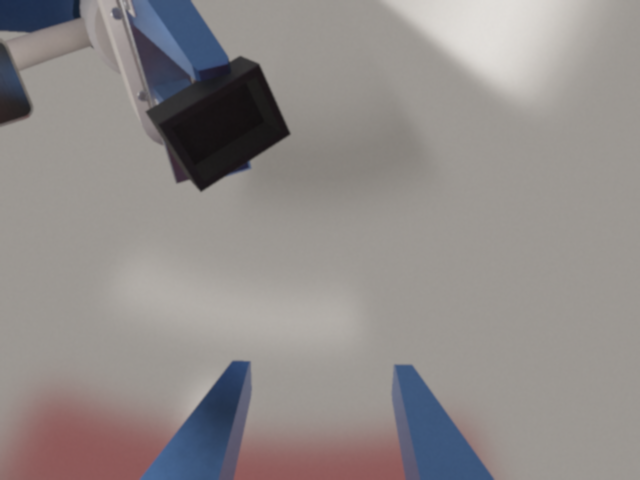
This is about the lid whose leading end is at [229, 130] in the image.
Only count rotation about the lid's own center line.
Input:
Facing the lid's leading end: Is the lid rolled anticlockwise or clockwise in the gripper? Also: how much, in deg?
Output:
anticlockwise, 14.8 deg
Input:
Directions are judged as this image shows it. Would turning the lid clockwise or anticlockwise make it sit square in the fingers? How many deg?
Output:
clockwise, 14.8 deg
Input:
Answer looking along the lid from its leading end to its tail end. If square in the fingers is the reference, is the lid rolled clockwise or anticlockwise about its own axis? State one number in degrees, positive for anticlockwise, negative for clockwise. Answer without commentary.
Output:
+14.8
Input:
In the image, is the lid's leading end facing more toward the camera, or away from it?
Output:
toward
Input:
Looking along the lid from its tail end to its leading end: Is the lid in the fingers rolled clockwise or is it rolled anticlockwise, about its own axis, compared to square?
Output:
clockwise
